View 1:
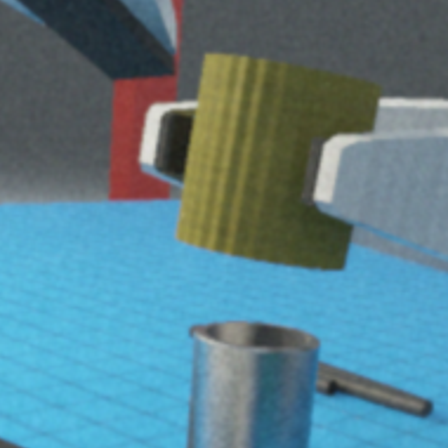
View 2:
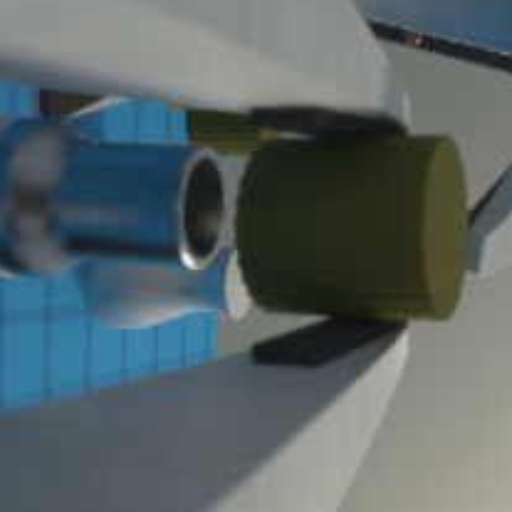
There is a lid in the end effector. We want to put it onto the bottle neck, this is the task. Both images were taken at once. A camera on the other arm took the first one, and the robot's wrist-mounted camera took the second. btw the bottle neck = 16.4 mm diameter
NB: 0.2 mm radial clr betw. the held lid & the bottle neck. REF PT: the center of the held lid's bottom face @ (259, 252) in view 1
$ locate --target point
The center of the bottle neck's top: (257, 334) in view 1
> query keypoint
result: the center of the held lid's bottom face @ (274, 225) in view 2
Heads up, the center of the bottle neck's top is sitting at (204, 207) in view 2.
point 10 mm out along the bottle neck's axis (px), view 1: (264, 257)
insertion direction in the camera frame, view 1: [-0.08, 0.96, 0.28]
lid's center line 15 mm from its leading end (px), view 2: (387, 227)
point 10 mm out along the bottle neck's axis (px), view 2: (276, 211)
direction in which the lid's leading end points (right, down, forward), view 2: [-0.97, 0.00, 0.25]
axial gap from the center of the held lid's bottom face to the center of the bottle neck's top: 10.2 mm
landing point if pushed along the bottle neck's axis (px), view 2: (200, 221)
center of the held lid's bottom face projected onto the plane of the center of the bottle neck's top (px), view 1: (252, 330)
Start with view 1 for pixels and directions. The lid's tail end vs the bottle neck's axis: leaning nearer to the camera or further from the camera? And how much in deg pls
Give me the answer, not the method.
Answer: 3° further
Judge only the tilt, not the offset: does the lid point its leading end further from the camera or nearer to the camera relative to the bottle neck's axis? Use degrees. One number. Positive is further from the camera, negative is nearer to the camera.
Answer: -3
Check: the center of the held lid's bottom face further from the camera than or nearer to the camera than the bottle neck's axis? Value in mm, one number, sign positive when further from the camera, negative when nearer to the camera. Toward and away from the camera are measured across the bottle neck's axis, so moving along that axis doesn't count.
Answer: 2.0
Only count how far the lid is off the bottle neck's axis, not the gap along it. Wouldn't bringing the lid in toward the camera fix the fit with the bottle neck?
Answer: Yes
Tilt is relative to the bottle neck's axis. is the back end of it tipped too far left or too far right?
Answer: right
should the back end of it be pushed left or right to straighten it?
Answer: left
